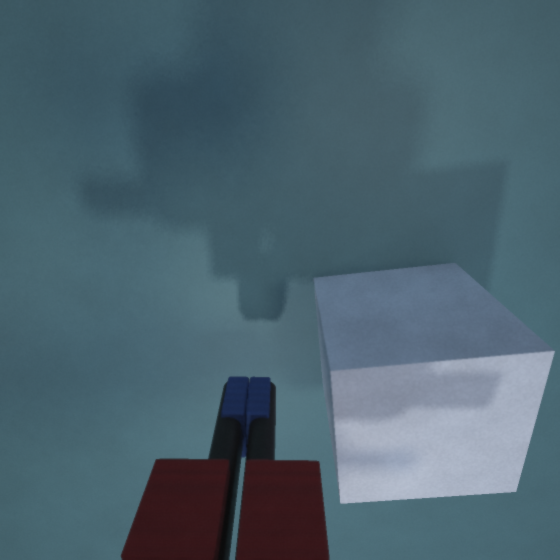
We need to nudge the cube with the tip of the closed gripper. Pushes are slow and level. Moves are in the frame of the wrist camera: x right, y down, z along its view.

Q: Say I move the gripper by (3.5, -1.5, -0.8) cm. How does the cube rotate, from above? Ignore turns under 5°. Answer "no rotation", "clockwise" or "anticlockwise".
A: clockwise

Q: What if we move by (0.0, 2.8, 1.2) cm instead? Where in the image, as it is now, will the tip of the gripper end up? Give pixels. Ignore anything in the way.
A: (252, 462)

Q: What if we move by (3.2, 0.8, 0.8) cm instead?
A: (339, 411)
